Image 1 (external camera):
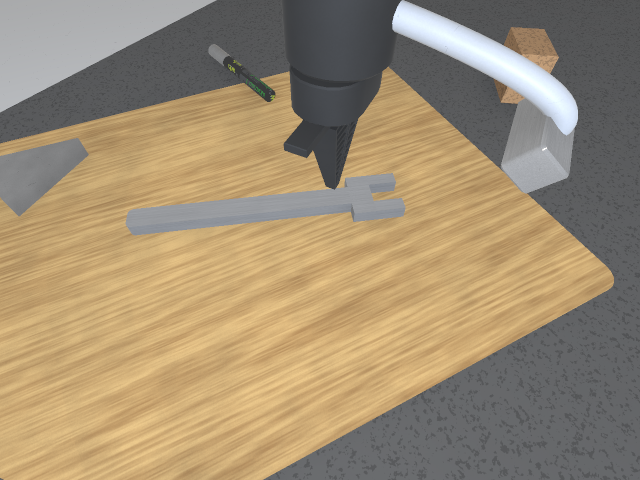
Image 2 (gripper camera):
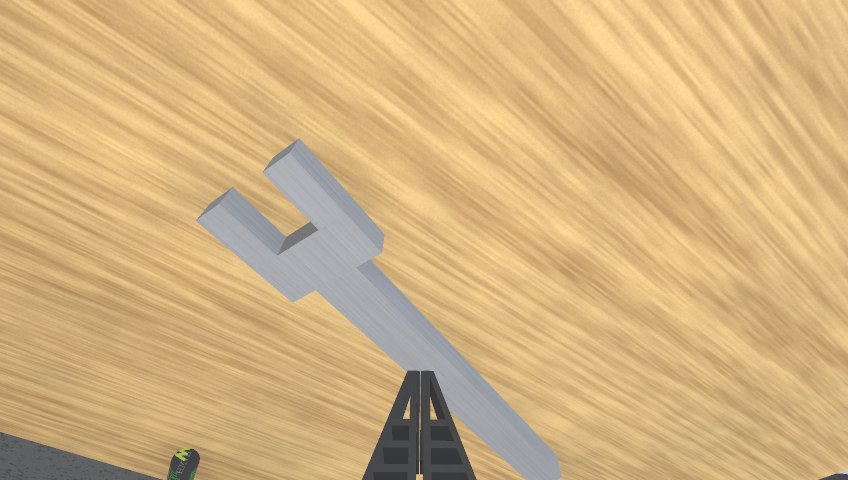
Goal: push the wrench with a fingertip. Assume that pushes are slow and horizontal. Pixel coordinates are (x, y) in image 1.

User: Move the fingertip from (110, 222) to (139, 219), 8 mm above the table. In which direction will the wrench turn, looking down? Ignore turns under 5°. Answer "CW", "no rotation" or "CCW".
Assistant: no rotation
